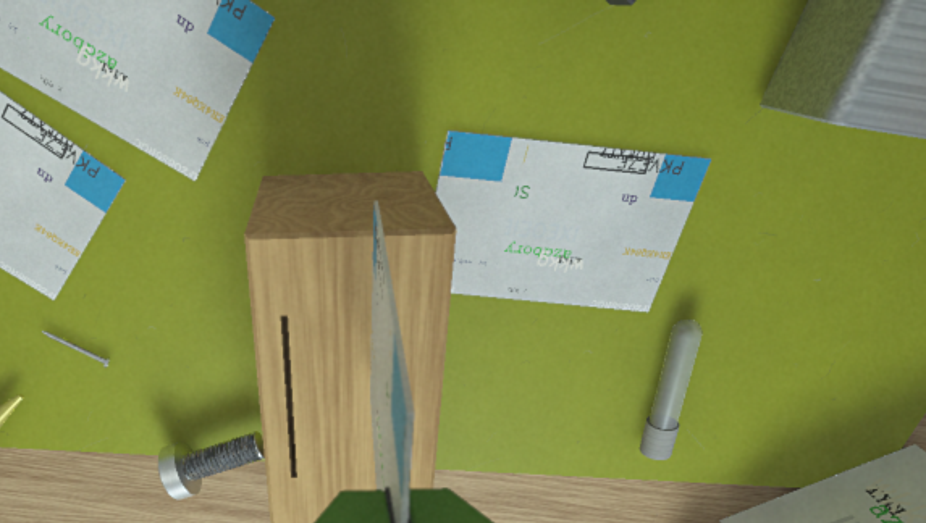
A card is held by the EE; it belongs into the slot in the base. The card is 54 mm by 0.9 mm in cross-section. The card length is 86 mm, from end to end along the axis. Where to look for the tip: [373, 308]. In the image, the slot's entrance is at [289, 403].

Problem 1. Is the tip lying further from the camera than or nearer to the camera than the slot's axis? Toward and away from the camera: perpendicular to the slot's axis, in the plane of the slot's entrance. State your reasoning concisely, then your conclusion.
Tip at [373, 308], slot at [289, 403]
Gap along the axis ≈ 5.2 mm
Pushed straight in, it lands at [372, 299]
Its miss has a component of 100.6 px nearer to the camera
Scale that way ≈ 3.22 px/mm
Offset = 100.6 / 3.22 = 31.2 mm
=> Nearer

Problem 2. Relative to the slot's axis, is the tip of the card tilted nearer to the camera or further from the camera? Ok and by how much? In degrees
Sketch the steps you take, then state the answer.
If it were straight, the card would be seen about 25° from end-on
It's seen about 25° from end-on
Its back end leans 25 - 25 = 0°
=> 0°
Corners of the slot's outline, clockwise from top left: [280, 317], [288, 316], [297, 476], [290, 476]
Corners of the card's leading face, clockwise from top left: [373, 207], [377, 207], [373, 393], [370, 393]
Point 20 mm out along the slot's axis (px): [286, 445]
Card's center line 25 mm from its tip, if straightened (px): [381, 355]
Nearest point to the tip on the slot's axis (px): [288, 413]
